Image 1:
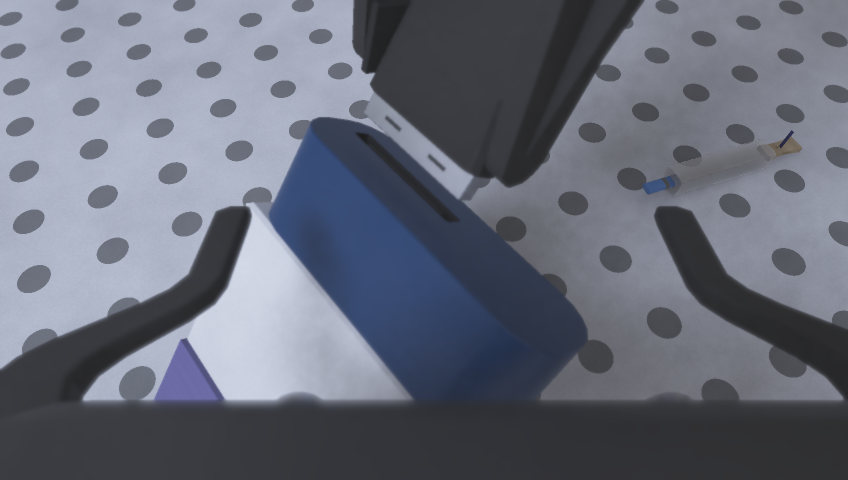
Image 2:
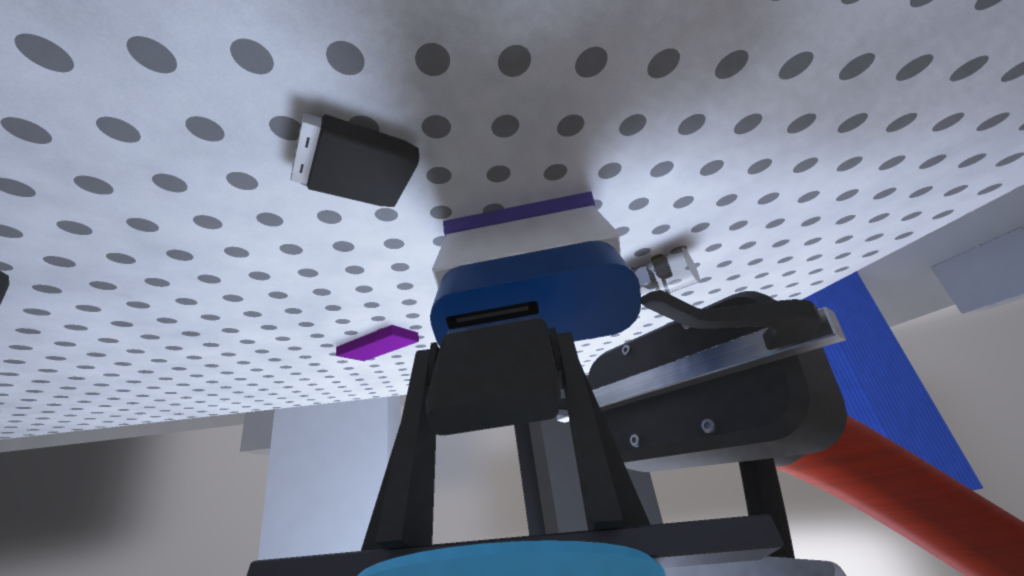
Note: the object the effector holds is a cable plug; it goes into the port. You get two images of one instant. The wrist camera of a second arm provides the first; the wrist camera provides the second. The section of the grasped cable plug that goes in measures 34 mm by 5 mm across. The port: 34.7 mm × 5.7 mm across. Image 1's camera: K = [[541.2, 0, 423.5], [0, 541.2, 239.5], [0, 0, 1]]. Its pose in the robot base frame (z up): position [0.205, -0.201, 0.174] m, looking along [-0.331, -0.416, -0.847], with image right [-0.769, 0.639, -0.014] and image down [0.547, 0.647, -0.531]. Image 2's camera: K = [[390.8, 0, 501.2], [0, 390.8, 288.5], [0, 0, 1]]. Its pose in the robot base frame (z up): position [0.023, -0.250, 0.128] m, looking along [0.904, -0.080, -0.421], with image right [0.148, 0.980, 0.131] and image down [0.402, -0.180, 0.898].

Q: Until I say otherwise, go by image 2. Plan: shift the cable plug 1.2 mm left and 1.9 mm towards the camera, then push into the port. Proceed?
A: Yes. It's already straight, so go ahead.
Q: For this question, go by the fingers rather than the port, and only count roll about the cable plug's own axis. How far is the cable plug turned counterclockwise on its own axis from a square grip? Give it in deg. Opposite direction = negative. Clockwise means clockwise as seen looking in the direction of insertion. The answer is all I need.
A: 3
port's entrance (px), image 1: (405, 174)
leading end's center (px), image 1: (414, 154)
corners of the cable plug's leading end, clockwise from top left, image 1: (361, 112), (376, 114), (471, 201), (459, 201)
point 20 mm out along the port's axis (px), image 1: (448, 100)
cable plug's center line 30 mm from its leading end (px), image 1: (486, 31)
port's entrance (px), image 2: (492, 315)
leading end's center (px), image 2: (495, 328)
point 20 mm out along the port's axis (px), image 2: (491, 345)
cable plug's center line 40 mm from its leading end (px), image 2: (492, 405)
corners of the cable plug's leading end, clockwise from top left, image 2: (447, 330), (540, 314), (543, 326), (451, 342)
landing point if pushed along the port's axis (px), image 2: (495, 319)
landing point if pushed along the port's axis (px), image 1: (401, 176)
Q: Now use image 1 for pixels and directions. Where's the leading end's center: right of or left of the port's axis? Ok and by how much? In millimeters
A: left, 0.5 mm
